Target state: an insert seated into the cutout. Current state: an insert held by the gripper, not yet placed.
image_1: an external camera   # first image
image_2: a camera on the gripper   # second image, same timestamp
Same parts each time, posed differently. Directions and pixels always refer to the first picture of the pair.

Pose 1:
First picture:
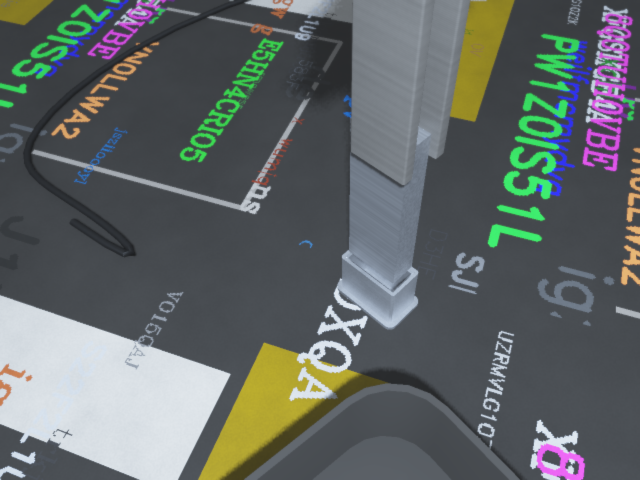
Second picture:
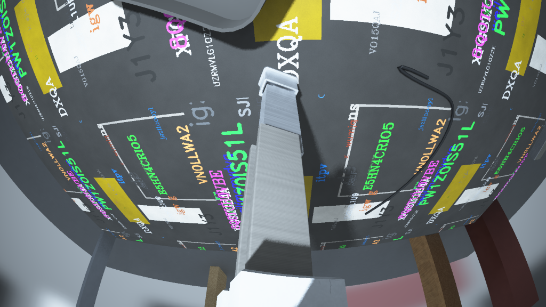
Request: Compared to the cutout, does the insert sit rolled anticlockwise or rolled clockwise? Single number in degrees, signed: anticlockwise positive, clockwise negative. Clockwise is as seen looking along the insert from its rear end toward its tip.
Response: 0.0
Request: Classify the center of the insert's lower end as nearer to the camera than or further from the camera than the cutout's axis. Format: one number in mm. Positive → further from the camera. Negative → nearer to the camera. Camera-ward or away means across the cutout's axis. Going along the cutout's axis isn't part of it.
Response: 0.0
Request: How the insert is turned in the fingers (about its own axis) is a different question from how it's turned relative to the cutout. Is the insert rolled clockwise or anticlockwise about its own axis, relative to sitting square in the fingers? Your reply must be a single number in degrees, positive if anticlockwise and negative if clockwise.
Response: 0.0
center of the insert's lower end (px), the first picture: x=380, y=258
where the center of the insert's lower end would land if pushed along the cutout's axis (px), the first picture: x=379, y=264
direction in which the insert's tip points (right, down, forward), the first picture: [0.02, 0.62, 0.79]
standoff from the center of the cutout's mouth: 4.0 mm

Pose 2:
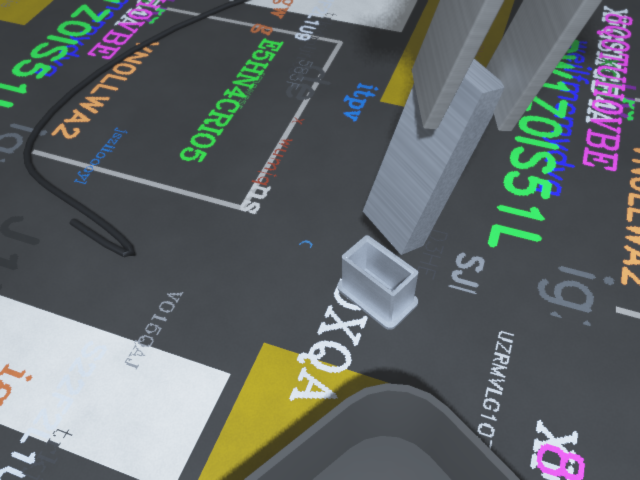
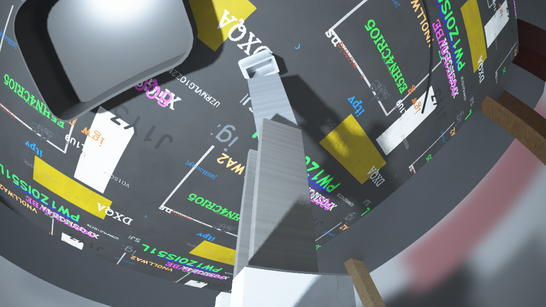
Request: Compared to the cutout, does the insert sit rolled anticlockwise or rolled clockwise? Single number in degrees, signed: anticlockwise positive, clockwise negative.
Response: -10.8
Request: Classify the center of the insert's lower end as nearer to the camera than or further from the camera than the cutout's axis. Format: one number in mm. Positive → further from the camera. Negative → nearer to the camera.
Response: -1.1
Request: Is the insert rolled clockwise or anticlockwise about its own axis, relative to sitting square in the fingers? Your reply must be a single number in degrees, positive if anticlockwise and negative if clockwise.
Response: +27.7
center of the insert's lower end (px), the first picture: x=392, y=228
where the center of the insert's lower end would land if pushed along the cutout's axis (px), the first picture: x=388, y=267
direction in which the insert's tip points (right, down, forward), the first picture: [-0.23, 0.66, 0.71]
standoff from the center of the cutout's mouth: 25.9 mm

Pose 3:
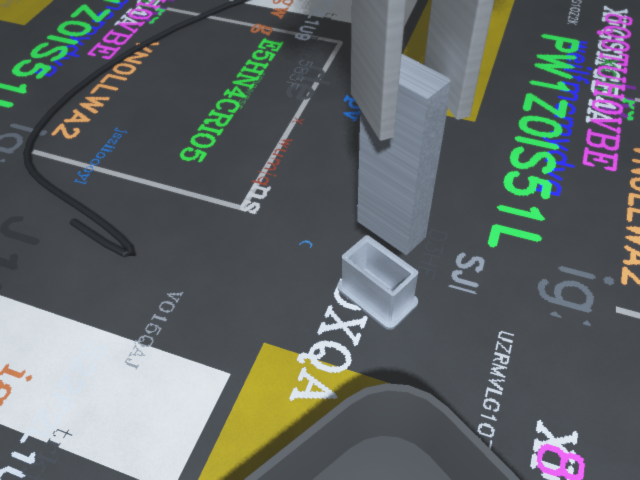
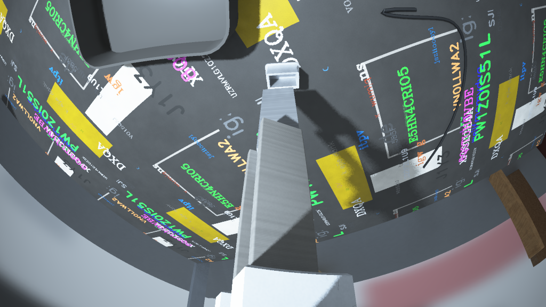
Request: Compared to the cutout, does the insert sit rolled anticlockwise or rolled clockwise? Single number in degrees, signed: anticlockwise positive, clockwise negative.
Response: +0.8
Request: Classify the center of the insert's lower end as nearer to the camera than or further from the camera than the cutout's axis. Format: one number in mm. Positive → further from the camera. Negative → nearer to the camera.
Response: -2.6
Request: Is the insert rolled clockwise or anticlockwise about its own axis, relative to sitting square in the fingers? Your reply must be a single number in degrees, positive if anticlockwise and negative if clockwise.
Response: +26.3
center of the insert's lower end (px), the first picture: x=391, y=229
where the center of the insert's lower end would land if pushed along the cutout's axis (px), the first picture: x=387, y=270
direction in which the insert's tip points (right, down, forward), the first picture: [0.02, 0.62, 0.79]
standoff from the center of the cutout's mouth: 27.0 mm

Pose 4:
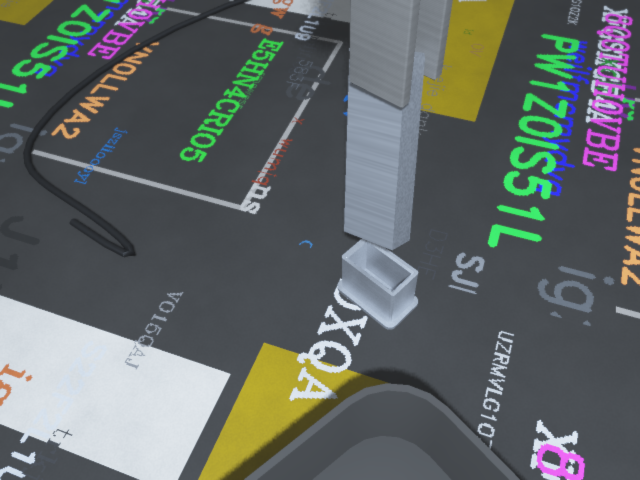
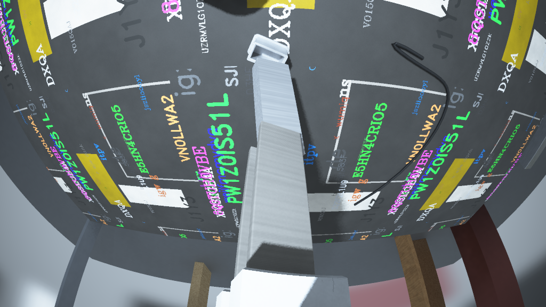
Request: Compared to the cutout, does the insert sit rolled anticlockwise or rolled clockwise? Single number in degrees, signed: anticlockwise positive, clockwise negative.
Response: +2.7
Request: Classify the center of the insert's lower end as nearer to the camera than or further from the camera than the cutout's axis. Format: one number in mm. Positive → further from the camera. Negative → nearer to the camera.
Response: +2.3
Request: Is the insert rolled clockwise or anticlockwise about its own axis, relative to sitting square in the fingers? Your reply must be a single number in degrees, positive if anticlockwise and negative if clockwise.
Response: +1.6
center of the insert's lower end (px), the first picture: x=376, y=235
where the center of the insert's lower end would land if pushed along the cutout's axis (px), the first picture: x=374, y=259
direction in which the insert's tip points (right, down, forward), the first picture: [-0.01, 0.89, 0.45]
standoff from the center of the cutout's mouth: 16.2 mm
